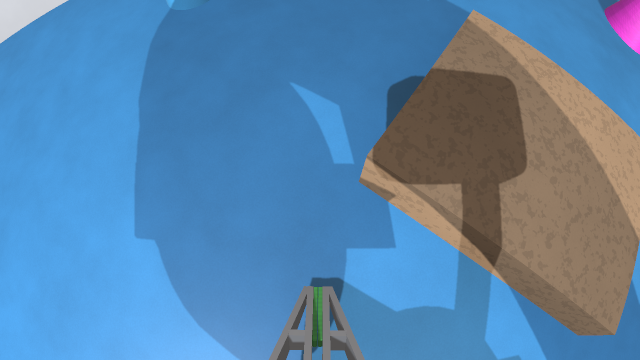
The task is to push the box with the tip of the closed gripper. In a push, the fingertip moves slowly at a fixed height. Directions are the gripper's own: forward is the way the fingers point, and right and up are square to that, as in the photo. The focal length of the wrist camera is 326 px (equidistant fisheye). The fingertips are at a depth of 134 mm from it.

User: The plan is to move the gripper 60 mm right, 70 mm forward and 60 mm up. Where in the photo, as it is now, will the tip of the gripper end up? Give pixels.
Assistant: (430, 110)

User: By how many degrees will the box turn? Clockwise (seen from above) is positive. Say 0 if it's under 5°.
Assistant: 24
